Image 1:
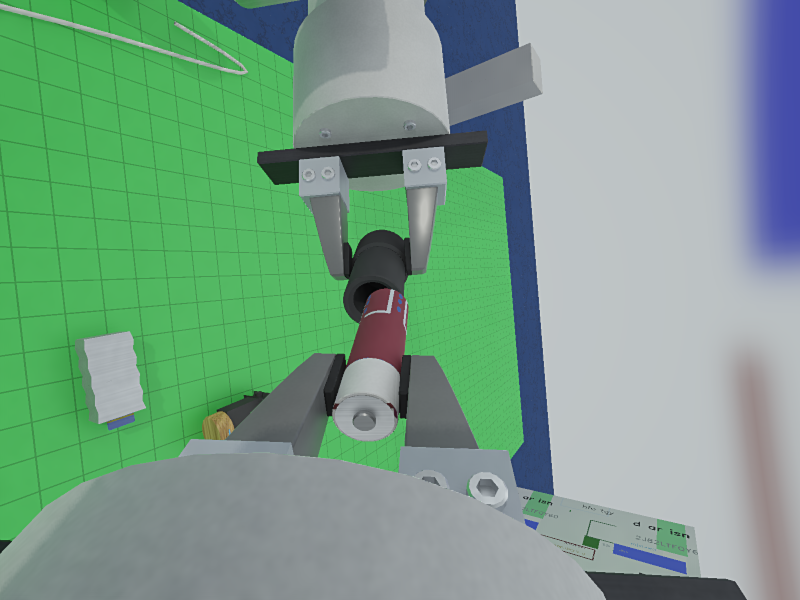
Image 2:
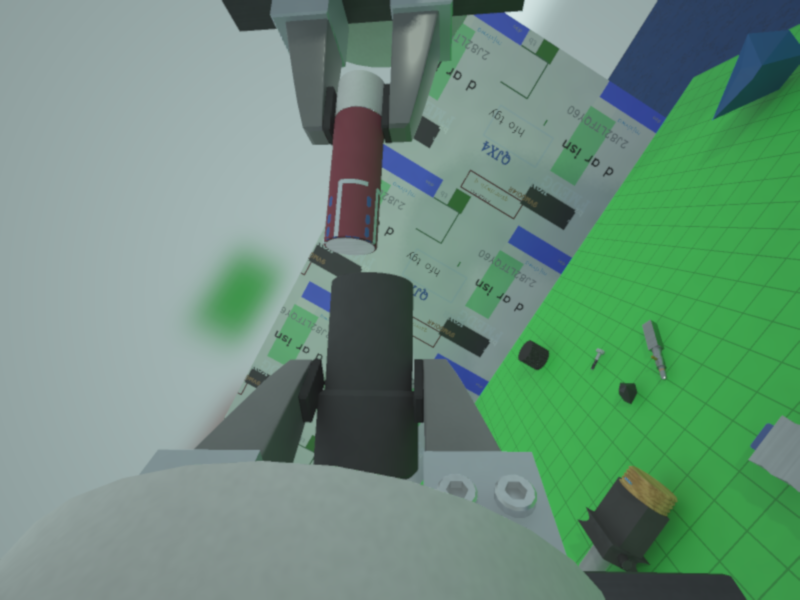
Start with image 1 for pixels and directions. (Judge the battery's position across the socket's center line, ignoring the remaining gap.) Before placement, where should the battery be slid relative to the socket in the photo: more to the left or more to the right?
It should be slid more to the left.
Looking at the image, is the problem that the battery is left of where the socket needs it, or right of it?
It's right of it.
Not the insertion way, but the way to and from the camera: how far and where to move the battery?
4 mm farther from the camera
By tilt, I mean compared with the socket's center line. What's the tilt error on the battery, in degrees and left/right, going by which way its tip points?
2° right
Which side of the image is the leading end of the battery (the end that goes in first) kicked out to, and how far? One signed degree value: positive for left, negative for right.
-2°
